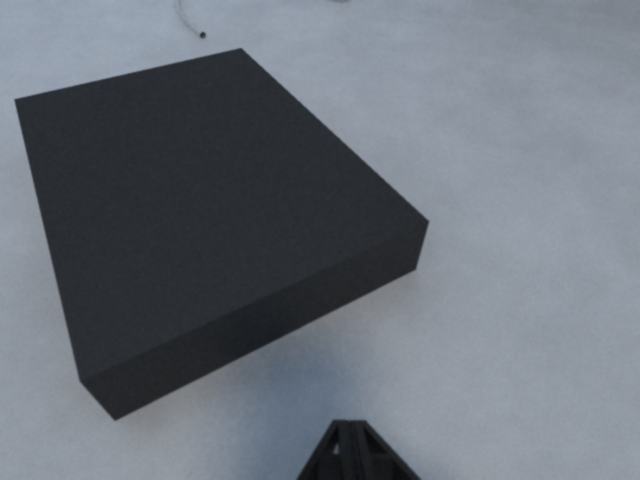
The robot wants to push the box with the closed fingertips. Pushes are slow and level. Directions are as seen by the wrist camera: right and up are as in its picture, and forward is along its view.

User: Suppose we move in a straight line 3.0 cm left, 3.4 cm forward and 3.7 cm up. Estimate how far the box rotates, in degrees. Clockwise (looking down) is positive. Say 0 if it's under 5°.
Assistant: 0
